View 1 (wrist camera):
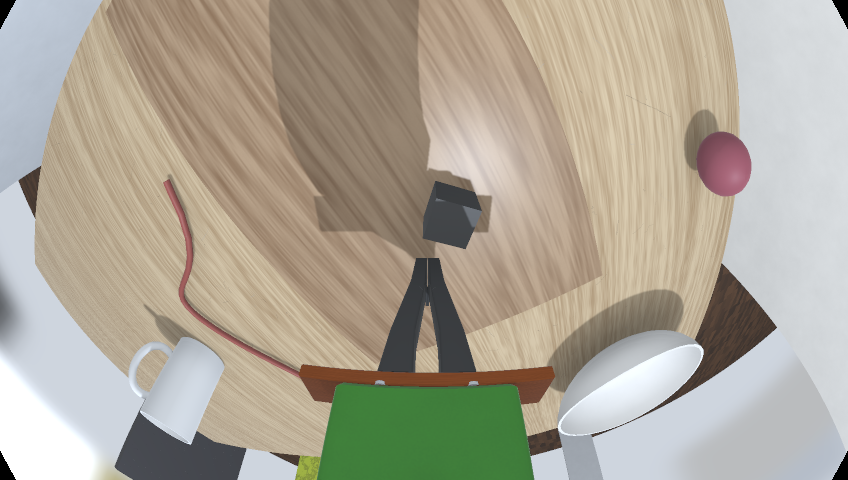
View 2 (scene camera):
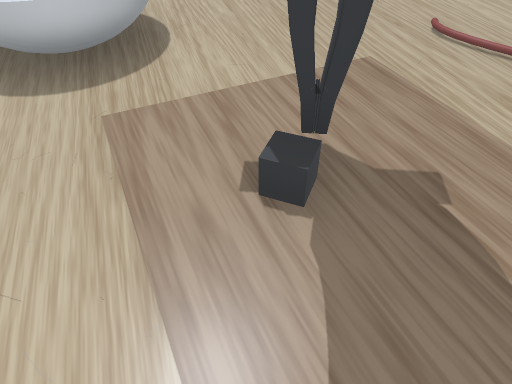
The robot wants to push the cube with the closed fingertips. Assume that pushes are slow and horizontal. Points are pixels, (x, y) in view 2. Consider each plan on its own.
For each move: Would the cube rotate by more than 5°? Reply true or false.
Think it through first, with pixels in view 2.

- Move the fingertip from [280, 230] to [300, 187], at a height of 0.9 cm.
Center of mass: [289, 168]
Looking along the push, its line passes 0.9 cm right of the center of mass.
Pushing on the right turns it counterclockwise.
Answer: true

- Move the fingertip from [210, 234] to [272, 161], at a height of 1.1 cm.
Center of mass: [289, 168]
Looking along the push, its line passes 1.0 cm left of the center of mass.
Pushing on the left turns it clockwise.
Answer: true
